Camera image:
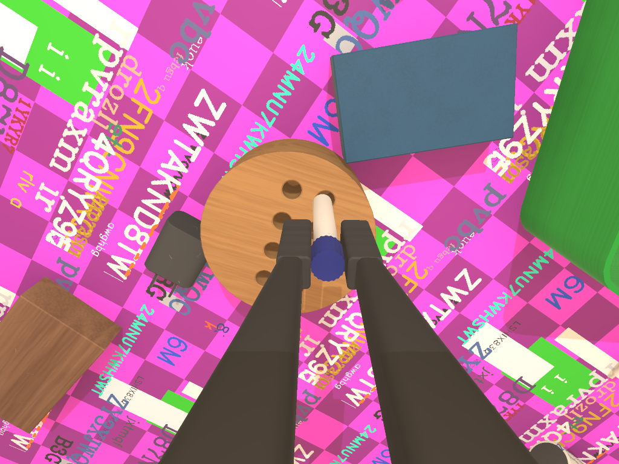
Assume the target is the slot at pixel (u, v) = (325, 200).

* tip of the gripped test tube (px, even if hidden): (322, 202)
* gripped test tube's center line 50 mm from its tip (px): (327, 254)
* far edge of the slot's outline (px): (326, 209)
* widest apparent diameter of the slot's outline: 19 px
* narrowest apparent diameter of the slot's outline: 18 px
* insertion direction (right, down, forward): [0.01, -0.37, 0.93]
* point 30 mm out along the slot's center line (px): (327, 222)
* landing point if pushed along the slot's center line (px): (321, 189)
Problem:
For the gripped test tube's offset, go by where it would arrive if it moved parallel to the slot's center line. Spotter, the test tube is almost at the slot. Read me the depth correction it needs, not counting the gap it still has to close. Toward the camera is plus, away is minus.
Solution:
-5.7 mm
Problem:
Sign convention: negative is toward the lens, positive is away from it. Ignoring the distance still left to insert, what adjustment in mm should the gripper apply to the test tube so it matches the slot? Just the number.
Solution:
5.7
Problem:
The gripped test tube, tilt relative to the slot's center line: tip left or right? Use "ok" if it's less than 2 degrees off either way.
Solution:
ok
